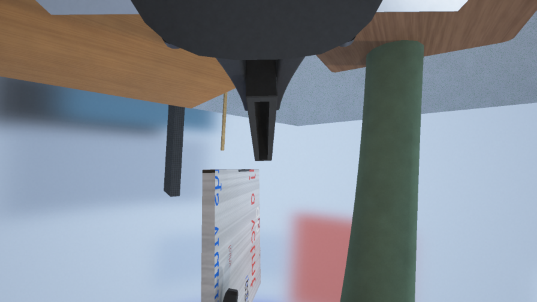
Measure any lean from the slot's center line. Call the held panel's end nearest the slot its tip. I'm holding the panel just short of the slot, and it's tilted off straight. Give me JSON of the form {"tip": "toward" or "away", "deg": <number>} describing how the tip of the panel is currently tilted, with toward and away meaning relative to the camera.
{"tip": "toward", "deg": 16.6}
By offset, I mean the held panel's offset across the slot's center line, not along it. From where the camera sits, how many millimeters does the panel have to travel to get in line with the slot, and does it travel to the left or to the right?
12.3 mm, to the right
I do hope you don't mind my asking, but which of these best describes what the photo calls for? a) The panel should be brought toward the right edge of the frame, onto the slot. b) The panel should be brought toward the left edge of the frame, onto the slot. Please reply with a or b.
a
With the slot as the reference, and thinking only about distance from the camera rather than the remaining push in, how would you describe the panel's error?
Further from the camera than the target
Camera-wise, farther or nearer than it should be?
Farther
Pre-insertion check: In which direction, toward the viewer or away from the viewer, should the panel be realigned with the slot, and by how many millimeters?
Toward the viewer, 7.6 mm
